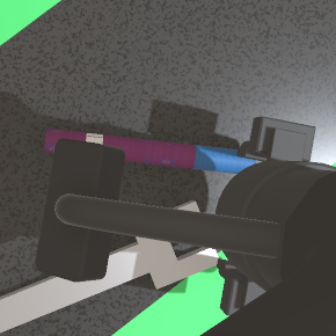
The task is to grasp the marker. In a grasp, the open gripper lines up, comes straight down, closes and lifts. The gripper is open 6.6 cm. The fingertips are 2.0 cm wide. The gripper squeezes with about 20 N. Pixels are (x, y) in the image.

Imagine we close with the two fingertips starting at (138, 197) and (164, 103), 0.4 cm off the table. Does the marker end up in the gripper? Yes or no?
Yes
